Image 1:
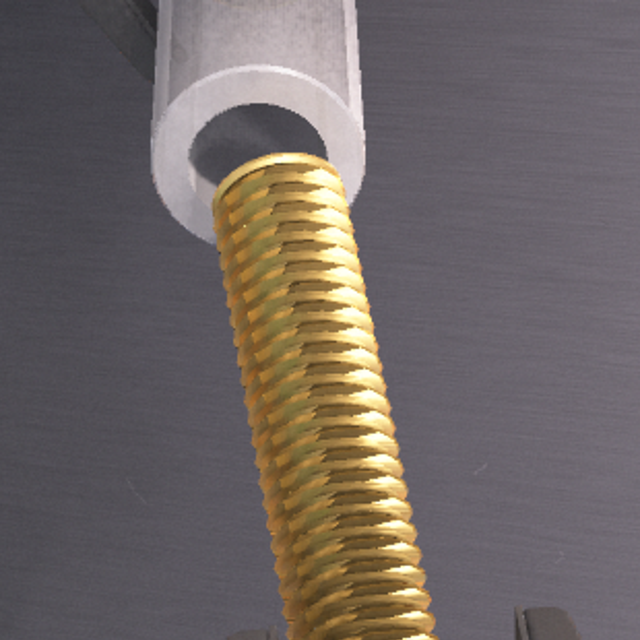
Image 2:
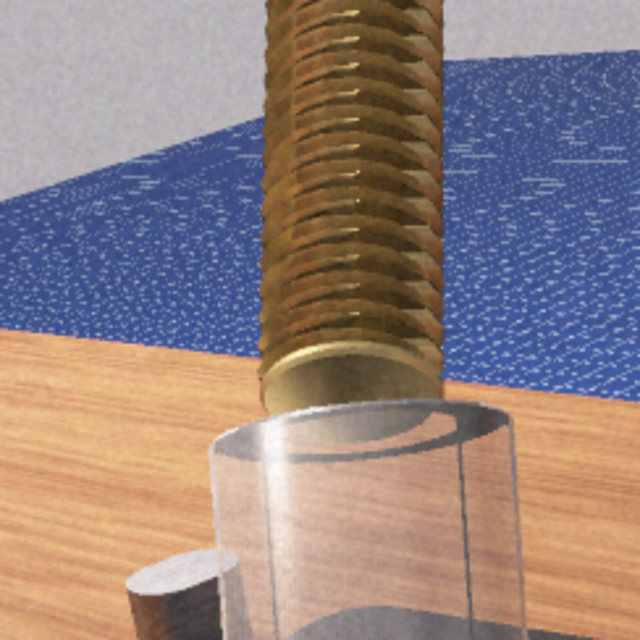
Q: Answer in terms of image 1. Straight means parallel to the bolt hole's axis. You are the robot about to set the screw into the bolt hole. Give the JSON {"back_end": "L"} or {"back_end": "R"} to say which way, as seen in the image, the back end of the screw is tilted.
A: {"back_end": "R"}

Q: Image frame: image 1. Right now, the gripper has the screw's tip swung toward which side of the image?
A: Left

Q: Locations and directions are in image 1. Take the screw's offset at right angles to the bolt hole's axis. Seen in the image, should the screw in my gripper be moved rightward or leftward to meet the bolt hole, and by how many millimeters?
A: Leftward, 2.1 mm

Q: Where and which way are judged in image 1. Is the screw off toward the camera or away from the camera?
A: away from the camera

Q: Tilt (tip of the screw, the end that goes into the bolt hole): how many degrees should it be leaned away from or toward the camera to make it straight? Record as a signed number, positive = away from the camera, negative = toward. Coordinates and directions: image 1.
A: 16°

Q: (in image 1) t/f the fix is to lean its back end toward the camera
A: true

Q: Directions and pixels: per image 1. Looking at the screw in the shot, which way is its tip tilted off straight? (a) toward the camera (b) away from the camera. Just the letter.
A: a
